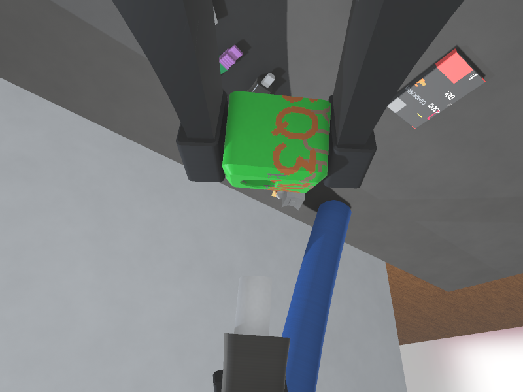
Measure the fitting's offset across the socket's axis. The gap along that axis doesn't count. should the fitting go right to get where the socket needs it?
no
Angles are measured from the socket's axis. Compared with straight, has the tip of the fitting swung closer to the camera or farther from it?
farther
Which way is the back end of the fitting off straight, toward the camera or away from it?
Toward the camera, by 15°.
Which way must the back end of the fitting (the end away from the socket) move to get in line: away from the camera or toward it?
Away from the camera
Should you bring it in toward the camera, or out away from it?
In toward the camera
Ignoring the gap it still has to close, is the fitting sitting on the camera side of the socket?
No
